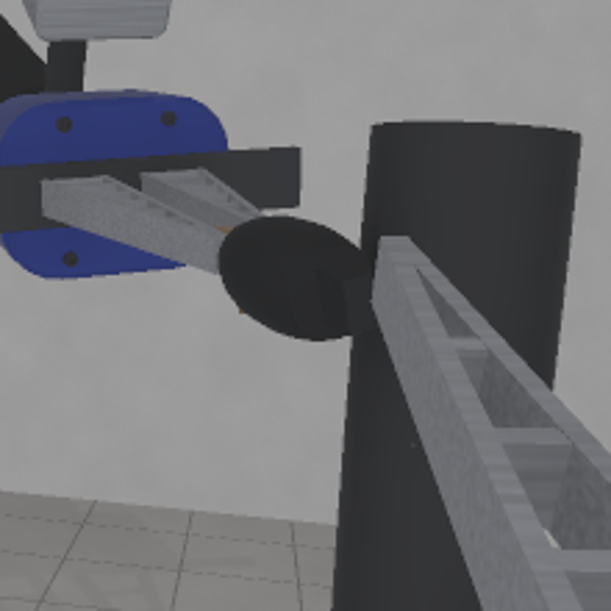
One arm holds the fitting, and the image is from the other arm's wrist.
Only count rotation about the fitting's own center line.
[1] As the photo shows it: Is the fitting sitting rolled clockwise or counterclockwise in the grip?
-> Counterclockwise
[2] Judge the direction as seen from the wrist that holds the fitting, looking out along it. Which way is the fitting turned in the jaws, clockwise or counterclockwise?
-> Clockwise
